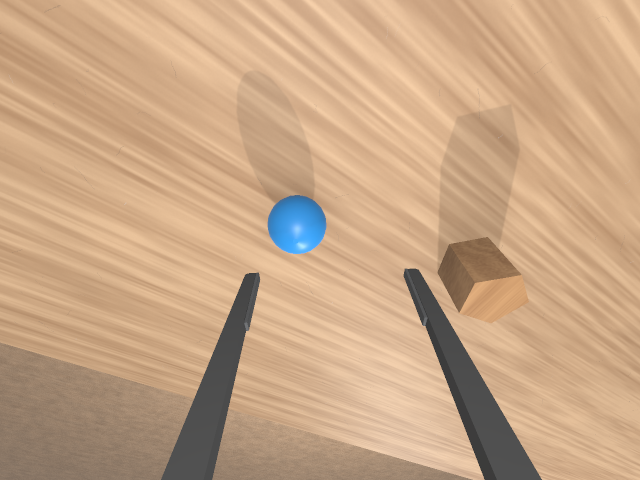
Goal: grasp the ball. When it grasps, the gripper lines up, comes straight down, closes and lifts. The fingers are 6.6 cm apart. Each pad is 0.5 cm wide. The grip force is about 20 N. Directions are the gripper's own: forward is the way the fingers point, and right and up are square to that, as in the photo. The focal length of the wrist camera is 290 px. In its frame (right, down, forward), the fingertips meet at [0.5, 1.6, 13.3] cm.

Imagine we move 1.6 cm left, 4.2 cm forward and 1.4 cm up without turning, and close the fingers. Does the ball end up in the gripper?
No
